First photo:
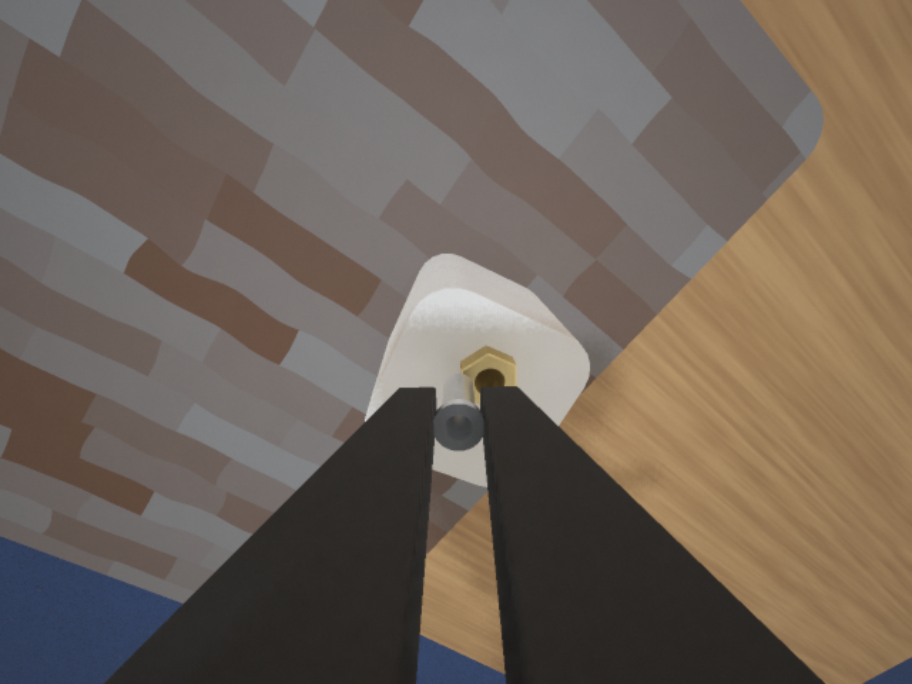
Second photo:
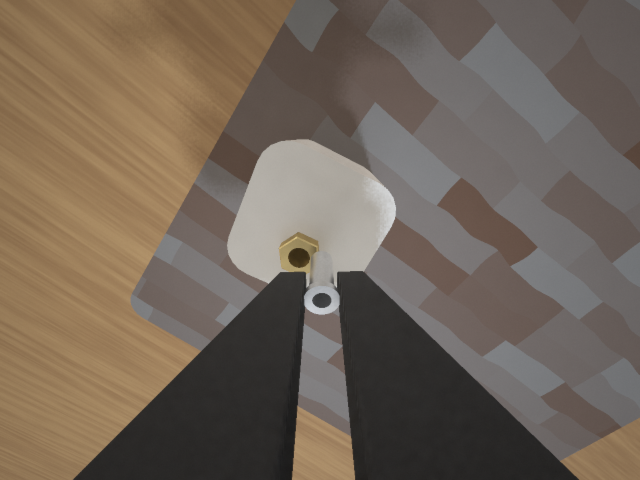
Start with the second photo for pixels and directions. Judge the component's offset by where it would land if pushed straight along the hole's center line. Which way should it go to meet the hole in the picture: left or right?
Left
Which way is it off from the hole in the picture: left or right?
Right
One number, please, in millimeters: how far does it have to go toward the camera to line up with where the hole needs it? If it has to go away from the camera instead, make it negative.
-1.6 mm
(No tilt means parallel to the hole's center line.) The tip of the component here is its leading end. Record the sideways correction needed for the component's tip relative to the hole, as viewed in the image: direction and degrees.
Right, 4°
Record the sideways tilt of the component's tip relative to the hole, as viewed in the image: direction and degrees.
Left, 4°
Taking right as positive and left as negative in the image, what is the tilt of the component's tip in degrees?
-4°
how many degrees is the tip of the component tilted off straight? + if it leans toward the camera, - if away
+6°
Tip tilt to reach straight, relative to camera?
6° away from the camera.
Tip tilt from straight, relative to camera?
6° toward the camera.
